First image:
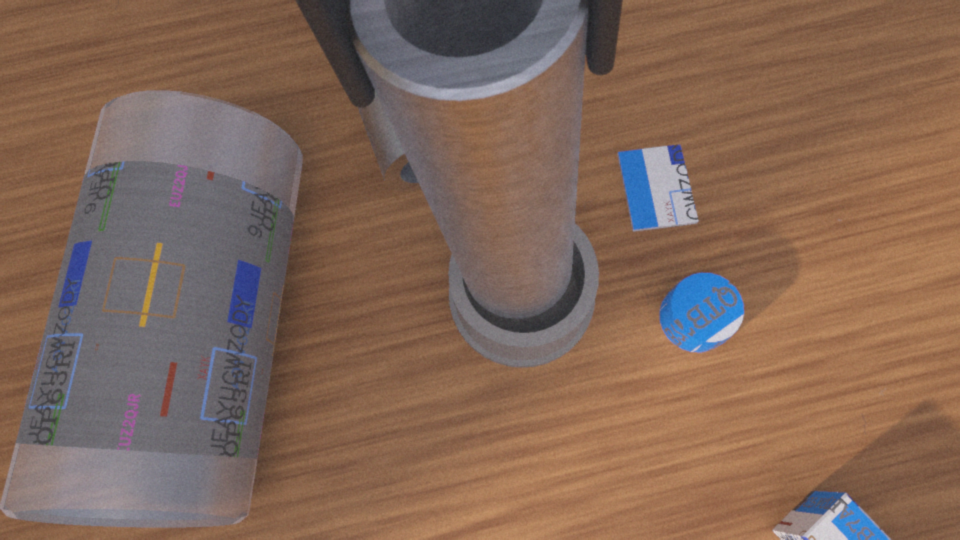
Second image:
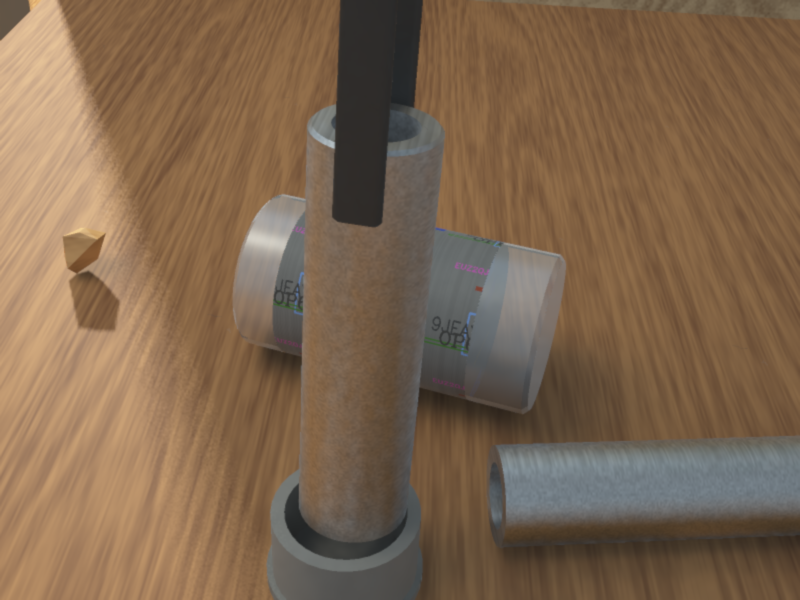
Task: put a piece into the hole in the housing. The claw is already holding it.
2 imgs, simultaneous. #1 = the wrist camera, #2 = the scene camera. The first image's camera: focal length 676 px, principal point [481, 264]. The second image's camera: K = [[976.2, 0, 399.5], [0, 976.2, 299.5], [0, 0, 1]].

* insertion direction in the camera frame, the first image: [0.04, 0.30, 0.95]
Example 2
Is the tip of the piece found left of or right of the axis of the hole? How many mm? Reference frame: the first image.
2.0 mm left
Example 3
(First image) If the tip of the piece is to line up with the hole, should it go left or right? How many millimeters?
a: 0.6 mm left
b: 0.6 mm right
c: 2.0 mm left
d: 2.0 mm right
d
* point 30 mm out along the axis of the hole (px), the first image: [525, 241]
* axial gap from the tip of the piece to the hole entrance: 2.3 mm
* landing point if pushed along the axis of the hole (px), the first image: [517, 267]
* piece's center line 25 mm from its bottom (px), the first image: [512, 239]
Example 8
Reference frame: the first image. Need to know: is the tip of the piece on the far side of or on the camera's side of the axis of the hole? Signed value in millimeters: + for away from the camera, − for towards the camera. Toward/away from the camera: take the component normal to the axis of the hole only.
1.5
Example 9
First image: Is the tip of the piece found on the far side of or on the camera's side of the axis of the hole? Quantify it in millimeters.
1.5 mm to the far side
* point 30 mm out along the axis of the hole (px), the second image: [347, 442]
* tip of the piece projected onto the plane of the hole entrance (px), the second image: [352, 507]
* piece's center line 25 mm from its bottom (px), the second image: [356, 442]
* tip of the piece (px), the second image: [353, 502]
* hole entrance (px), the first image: [523, 272]
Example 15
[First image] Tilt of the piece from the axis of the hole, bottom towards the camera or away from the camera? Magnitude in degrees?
0 degrees
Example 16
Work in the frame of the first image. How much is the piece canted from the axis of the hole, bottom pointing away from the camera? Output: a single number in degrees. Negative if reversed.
0
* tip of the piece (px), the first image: [517, 265]
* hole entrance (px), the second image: [346, 510]
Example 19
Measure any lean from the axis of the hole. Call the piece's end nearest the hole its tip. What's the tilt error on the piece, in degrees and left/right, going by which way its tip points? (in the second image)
2° left
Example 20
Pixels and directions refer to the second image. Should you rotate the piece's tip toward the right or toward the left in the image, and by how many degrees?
Toward the right, 2°
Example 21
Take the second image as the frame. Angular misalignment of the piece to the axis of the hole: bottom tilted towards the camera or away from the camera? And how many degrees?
4 degrees towards
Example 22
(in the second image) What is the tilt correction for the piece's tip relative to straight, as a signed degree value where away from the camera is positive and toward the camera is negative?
+4°
